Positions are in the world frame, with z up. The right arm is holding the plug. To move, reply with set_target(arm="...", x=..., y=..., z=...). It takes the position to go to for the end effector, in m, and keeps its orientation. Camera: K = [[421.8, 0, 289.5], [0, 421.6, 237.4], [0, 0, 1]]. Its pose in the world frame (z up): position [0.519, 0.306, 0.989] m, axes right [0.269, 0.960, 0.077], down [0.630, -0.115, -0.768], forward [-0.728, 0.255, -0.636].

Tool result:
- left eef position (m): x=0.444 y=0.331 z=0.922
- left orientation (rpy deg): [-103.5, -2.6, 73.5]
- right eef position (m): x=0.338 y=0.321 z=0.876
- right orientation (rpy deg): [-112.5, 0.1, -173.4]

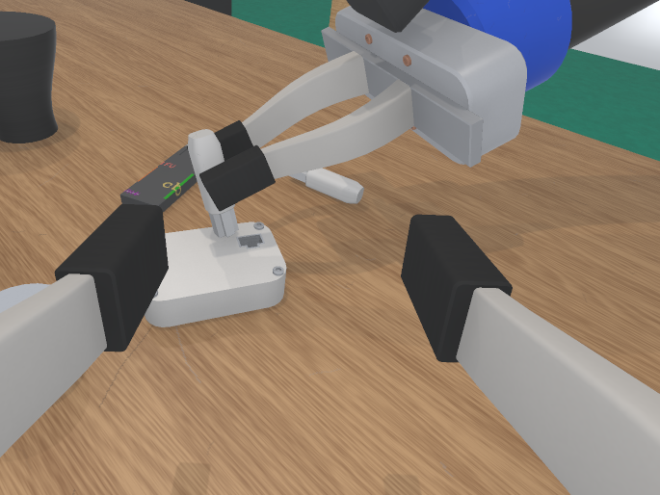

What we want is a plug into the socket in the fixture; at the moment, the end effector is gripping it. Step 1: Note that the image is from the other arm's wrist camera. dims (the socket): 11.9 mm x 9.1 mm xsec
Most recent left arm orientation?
[-103.5, -2.6, 73.5]
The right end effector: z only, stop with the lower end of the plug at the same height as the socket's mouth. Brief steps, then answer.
Now at x=0.338 y=0.321 z=0.876
Move by x=0.000 y=0.000 z=-0.001
x: 0.338 + 0.000 = 0.338
y: 0.321 + 0.000 = 0.321
z: 0.876 - 0.001 = 0.875
=> set_target(arm="right", x=0.338, y=0.321, z=0.875)
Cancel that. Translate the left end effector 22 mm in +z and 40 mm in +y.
set_target(arm="left", x=0.444, y=0.371, z=0.944)
